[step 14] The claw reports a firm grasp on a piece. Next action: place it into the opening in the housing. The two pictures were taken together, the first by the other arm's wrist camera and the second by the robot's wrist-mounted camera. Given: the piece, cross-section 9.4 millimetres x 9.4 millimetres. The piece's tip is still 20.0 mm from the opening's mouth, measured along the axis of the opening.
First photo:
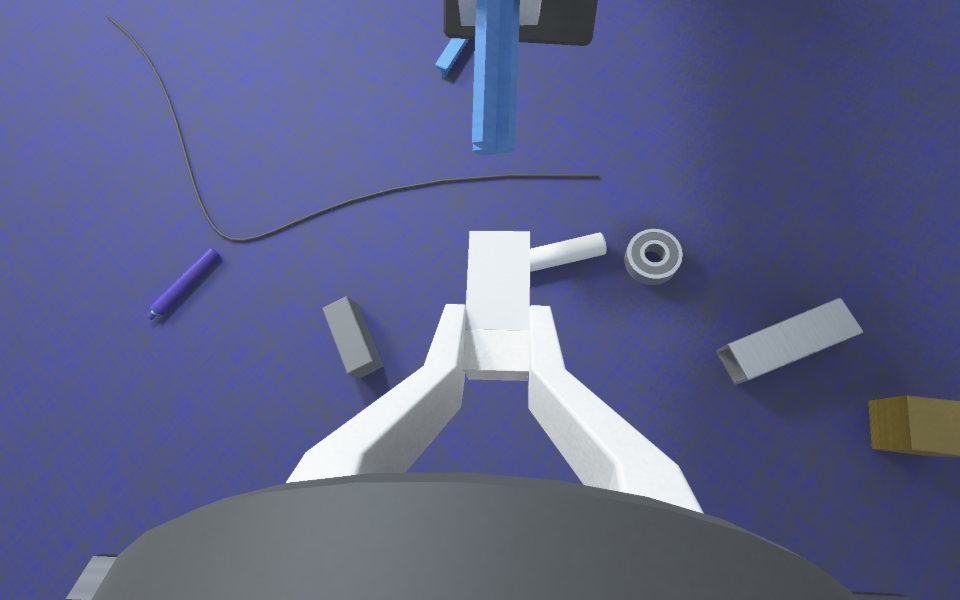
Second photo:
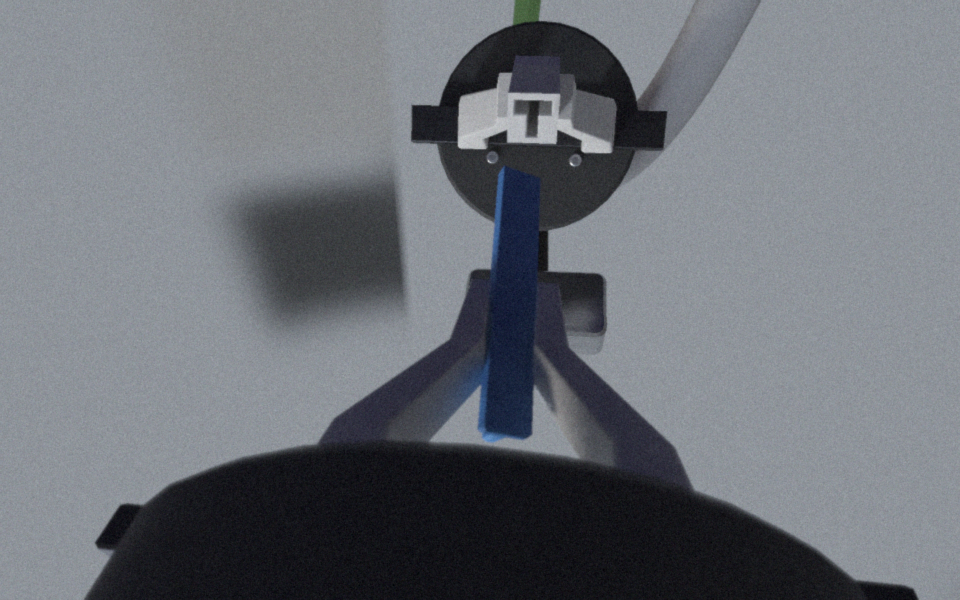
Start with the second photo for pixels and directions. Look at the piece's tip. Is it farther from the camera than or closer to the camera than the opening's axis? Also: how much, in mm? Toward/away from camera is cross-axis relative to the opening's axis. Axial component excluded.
7.5 mm farther

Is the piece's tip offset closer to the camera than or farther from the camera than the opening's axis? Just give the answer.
Farther

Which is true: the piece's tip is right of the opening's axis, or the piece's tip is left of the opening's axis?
Left

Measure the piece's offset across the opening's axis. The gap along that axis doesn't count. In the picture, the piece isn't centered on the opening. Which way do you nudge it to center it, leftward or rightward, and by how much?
Rightward, 2.8 mm

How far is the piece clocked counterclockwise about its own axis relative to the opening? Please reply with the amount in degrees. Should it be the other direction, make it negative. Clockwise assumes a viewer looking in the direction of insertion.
-25

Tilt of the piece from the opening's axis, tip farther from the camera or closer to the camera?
Closer

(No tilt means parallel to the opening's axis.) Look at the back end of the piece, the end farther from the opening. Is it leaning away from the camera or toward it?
Away

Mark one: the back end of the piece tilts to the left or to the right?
right

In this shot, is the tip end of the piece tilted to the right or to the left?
It's tilted to the left.
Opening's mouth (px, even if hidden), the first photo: (500, 243)
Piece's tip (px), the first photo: (487, 150)
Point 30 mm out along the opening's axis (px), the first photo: (503, 132)
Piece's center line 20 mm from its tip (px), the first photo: (490, 61)
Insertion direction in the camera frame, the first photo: [-0.03, 0.95, -0.30]
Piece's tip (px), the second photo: (514, 181)
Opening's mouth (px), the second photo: (532, 119)
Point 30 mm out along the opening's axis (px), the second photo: (527, 175)
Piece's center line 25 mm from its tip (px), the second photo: (508, 270)
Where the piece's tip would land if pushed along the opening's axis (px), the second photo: (519, 144)
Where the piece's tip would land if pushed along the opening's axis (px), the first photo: (484, 229)
